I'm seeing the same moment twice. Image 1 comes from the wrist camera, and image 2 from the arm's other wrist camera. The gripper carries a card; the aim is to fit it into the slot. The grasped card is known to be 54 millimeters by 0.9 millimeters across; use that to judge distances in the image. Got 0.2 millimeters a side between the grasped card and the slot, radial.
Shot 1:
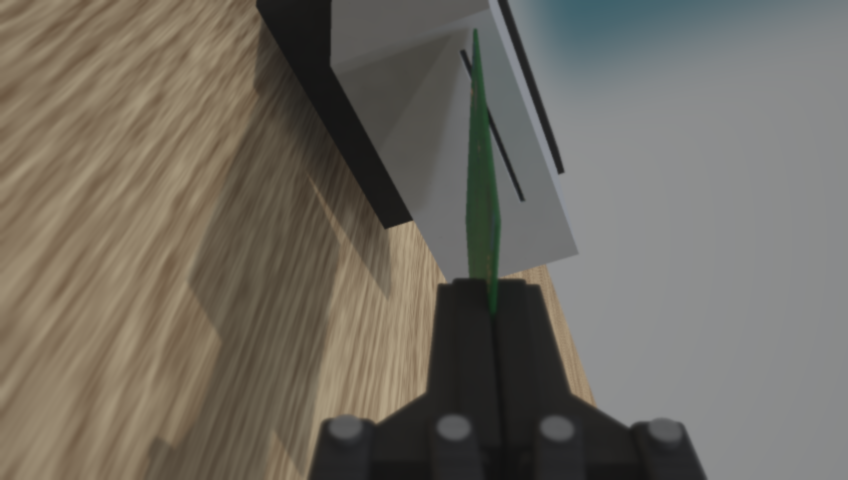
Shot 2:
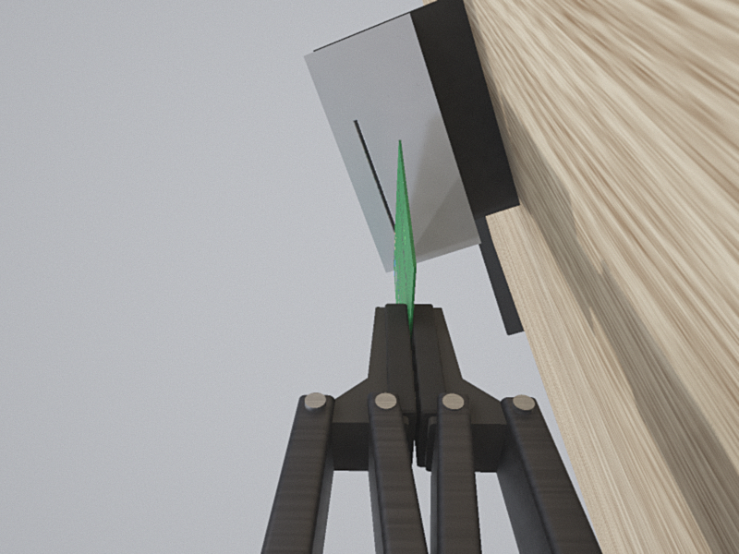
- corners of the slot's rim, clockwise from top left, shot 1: [460, 54], [465, 52], [524, 198], [519, 200]
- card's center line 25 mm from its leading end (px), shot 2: [399, 238]
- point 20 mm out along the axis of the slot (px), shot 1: [504, 181]
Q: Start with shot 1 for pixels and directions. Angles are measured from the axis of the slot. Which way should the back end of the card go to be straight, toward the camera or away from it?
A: Away from the camera, by 12°.
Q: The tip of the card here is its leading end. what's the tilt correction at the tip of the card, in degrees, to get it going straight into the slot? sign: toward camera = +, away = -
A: +12°
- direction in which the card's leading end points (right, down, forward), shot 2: [0.01, -0.55, 0.83]
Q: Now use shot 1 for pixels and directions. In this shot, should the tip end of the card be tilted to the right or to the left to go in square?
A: It should be tilted to the left.
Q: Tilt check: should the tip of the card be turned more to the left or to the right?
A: left
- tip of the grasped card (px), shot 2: [397, 206]
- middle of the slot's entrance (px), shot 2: [379, 186]
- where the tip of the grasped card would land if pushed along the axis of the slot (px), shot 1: [468, 114]
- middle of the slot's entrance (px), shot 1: [494, 132]
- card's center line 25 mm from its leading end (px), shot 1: [475, 179]
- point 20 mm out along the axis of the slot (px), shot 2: [376, 199]
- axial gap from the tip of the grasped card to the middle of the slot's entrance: 7 mm
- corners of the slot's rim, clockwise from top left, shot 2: [354, 123], [357, 122], [402, 245], [399, 246]
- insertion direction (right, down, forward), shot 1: [-0.06, -0.70, 0.71]
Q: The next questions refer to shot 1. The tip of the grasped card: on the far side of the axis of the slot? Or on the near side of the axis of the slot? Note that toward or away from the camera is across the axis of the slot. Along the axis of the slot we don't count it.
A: near side
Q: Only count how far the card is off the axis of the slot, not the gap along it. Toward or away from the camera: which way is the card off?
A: Toward the camera
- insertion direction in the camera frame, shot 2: [0.08, -0.38, 0.92]
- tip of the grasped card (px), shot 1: [470, 130]
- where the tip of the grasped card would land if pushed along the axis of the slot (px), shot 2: [397, 202]
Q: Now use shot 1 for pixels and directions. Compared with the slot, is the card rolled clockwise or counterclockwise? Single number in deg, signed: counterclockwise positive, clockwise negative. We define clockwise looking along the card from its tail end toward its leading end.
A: -21
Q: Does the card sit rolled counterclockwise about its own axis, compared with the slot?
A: no
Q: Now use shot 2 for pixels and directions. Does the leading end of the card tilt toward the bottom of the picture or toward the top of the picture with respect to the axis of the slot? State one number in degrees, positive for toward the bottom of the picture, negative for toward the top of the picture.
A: -11
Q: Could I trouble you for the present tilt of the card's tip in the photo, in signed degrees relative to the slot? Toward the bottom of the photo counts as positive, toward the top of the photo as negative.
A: -11°
